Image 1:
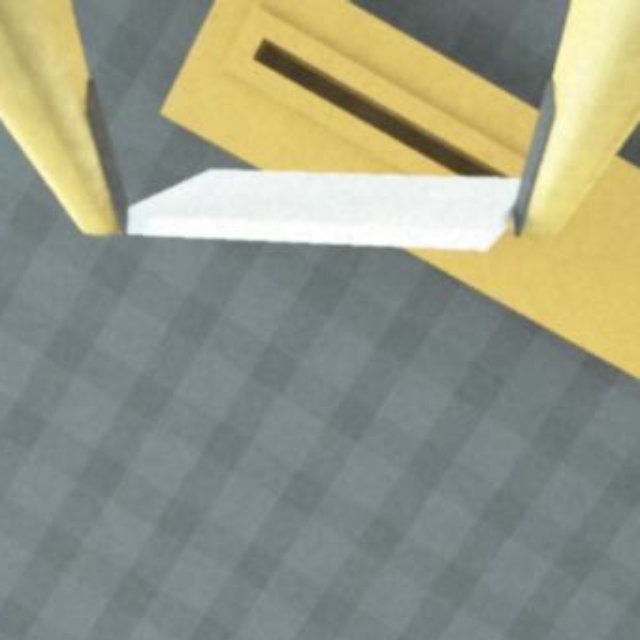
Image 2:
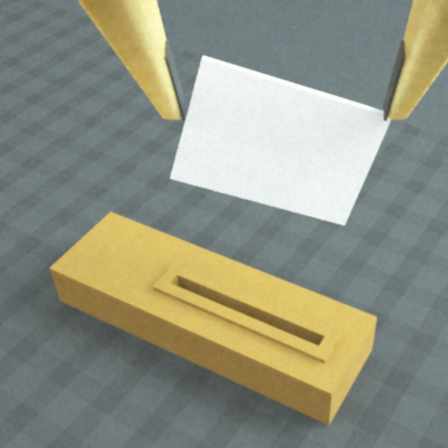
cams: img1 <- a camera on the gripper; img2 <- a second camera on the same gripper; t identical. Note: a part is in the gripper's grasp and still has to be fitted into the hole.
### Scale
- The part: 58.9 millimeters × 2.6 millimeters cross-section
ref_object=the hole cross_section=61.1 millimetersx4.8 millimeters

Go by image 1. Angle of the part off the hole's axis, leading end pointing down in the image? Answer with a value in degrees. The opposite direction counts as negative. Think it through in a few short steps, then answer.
Leading end at (368, 181)
30 mm back along its center line: (313, 217)
If it were straight, that would be at (374, 181)
The difference has a component of 35.9 px down in the image
At about 6.64 px/mm, that's 35.9 / 6.64 = 5.4 mm
Its back end leans asin(5.4 / 30) = 10° that way, so its leading end points up in the image
So: -10
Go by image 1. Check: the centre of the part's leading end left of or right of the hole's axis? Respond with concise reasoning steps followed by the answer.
Leading end at (368, 181), hole at (391, 123)
Gap along the axis ≈ 40.4 mm
Pushed straight in, it lands at (361, 182)
Its miss has a component of 29.6 px left
Scale that way ≈ 4.94 px/mm
Offset = 29.6 / 4.94 = 6.0 mm
So: left
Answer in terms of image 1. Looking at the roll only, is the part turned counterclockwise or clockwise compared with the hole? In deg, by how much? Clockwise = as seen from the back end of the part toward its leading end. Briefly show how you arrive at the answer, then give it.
Across its leading end, its midline runs from (368, 174) to (368, 189)
Matched to the hole, that would run from (371, 175) to (365, 188)
So it's rolled about 28° counterclockwise
So: 28° counterclockwise
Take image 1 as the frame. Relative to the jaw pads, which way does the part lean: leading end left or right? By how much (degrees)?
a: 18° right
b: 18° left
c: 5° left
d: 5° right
a
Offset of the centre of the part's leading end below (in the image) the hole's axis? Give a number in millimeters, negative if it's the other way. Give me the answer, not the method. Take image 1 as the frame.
11.4
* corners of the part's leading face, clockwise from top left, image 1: (211, 169), (536, 179), (536, 194), (212, 184)
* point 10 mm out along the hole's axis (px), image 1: (394, 121)
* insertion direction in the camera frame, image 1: [0.00, -0.23, 0.97]
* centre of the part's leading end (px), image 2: (259, 200)
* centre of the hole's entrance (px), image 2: (244, 308)
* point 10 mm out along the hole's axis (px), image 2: (243, 289)
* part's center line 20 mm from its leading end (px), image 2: (278, 147)
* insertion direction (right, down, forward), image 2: [0.00, 0.71, 0.71]
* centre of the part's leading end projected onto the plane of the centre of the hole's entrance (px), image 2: (262, 285)
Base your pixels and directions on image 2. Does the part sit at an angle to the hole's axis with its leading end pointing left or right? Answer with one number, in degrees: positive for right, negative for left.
-19
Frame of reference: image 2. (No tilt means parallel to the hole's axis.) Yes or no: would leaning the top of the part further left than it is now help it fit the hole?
yes
